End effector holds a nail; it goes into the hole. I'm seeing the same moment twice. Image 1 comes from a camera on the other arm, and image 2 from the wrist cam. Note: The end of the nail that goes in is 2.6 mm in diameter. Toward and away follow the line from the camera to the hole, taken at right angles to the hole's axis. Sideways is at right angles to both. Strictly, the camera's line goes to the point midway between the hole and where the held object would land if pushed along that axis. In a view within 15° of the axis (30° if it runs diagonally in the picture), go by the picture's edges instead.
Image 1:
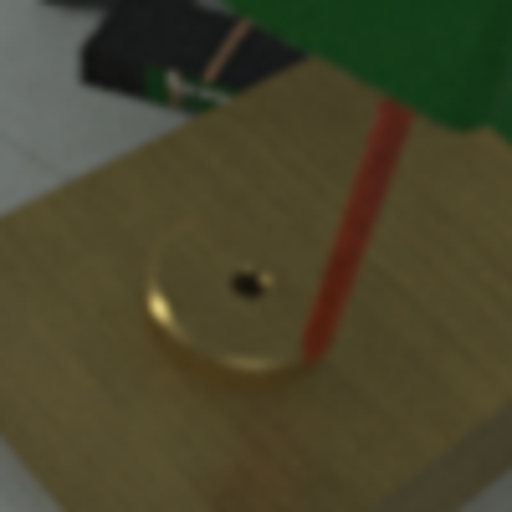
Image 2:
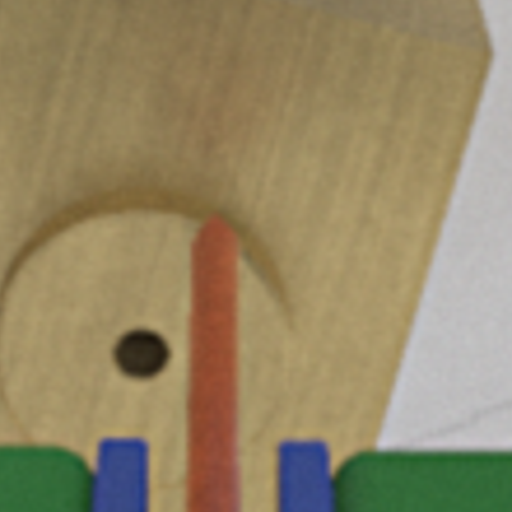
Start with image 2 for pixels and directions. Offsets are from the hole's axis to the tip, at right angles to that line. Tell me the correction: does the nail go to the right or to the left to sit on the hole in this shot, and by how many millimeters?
To the left, 3.9 millimeters
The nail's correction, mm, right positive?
-3.9 mm
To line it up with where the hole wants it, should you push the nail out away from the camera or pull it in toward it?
Push out
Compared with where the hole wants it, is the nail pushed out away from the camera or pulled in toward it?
Pulled in
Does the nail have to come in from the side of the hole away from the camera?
No
